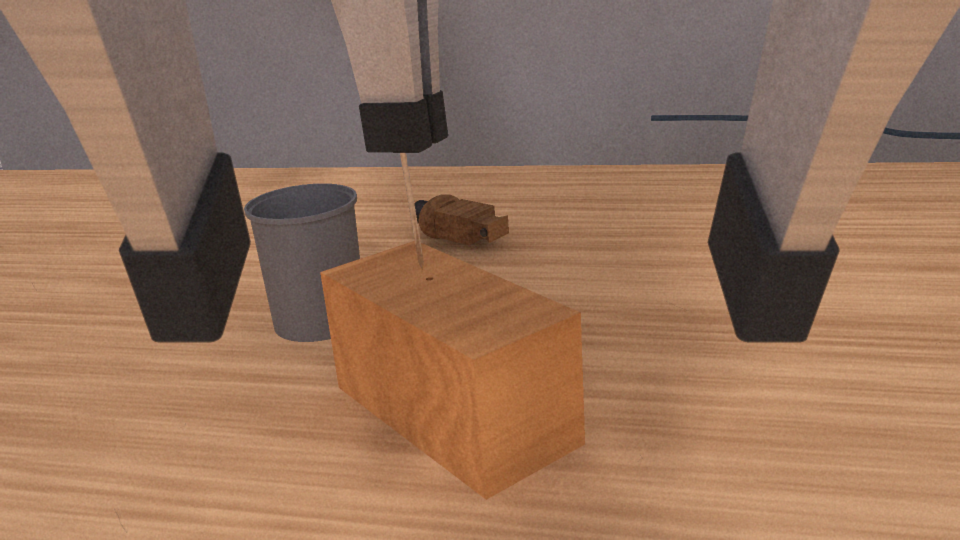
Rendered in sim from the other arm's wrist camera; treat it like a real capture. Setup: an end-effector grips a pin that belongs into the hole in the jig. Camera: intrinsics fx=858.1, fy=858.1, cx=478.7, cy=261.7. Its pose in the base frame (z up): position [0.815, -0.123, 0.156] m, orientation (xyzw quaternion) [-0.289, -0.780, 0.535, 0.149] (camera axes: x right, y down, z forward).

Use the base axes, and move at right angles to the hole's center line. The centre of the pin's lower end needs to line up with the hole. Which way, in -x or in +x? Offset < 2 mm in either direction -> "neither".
neither
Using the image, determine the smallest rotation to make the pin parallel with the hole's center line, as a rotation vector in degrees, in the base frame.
[-5, -1, 0]
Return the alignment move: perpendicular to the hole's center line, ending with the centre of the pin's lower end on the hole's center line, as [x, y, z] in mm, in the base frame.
[-1.1, 2.0, 0.0]
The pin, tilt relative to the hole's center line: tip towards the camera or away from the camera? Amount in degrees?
Towards, 4 degrees
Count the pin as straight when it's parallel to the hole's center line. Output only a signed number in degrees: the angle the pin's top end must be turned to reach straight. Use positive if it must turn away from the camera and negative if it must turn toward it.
-4
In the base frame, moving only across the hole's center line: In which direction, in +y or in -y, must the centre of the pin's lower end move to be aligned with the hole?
+y
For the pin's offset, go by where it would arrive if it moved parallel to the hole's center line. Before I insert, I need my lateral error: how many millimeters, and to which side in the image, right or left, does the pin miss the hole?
2.1 mm, left
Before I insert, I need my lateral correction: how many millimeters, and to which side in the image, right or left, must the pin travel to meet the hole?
2.1 mm, right
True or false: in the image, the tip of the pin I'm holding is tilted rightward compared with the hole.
True
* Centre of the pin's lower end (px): (422, 269)
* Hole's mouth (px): (429, 278)
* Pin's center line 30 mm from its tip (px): (407, 180)
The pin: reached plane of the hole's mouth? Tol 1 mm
No
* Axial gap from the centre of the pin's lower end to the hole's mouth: 3.0 mm
